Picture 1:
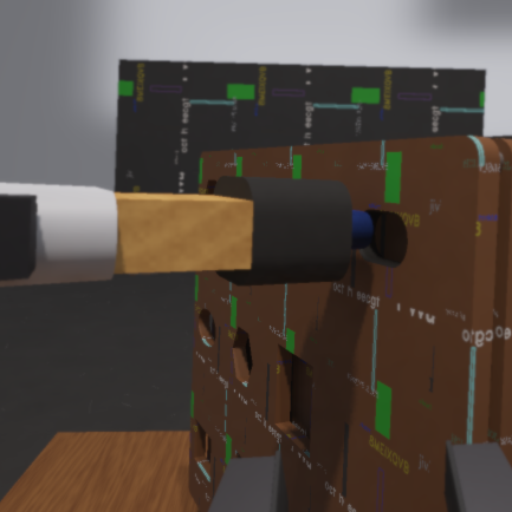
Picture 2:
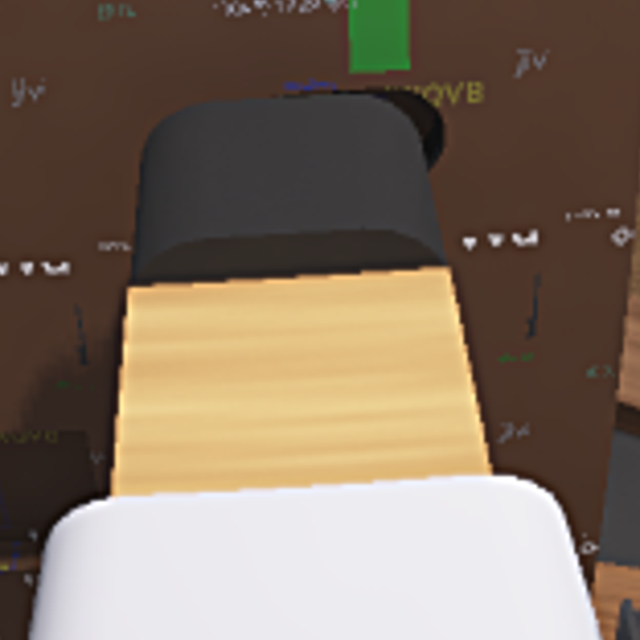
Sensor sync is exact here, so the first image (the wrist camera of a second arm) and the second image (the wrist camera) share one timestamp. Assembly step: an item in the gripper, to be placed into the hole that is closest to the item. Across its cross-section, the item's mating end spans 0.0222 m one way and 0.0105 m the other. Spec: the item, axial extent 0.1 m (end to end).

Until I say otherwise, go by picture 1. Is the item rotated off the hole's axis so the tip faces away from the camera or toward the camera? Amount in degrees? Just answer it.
0°

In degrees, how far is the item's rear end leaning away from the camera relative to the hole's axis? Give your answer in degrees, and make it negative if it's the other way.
0

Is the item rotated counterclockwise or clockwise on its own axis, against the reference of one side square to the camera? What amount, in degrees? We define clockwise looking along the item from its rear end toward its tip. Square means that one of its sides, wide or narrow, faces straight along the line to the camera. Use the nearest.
Clockwise, 5°

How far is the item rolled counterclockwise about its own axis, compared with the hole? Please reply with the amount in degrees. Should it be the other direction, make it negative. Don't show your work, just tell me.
0

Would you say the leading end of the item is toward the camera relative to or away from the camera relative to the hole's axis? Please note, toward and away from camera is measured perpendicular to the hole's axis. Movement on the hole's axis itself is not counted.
Away

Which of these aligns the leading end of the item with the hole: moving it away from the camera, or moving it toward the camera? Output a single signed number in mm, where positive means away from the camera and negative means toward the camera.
-7

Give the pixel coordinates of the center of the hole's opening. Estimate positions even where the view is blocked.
[380, 237]

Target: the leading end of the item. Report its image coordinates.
[353, 228]

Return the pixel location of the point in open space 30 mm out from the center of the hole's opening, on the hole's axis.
[279, 238]

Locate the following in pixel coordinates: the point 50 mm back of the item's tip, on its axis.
[175, 228]

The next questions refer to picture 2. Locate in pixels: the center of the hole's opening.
[341, 141]

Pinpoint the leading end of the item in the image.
[280, 150]

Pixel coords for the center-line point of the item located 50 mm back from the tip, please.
[298, 430]

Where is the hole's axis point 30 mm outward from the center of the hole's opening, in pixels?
[359, 287]

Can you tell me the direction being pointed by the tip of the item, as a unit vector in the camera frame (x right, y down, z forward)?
[-0.03, -0.47, 0.88]

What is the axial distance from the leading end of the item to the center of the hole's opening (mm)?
4 mm

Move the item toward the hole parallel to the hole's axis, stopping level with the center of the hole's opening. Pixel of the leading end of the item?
[279, 132]

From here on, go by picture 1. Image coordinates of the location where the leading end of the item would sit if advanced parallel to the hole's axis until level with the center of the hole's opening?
[366, 228]
